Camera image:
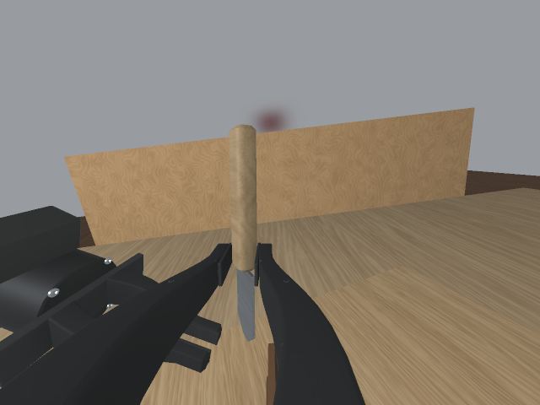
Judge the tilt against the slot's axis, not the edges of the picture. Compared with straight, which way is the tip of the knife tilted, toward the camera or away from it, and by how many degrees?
Toward the camera, 4°

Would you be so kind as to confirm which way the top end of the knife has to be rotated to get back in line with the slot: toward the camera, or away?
Toward

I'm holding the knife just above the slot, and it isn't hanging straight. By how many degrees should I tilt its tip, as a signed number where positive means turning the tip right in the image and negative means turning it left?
8°

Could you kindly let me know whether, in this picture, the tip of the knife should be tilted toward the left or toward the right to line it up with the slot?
The tip should be tilted toward the right.

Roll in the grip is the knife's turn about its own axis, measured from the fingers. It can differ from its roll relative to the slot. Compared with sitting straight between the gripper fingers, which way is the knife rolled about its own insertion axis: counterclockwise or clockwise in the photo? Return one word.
counterclockwise

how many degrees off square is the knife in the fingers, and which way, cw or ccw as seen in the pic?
28° ccw

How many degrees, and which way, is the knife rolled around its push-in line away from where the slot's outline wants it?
28° counterclockwise.

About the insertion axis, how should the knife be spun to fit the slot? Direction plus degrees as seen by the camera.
CW 28°

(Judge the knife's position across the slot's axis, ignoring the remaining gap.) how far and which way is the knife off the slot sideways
14.9 mm left

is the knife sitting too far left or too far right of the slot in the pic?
too far left

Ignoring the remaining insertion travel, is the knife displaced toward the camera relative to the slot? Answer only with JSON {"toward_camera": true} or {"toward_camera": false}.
{"toward_camera": false}

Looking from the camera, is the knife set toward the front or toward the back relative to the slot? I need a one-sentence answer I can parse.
It is set toward the back.

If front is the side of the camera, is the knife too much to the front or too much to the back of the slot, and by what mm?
Too much to the back, 8.4 mm.
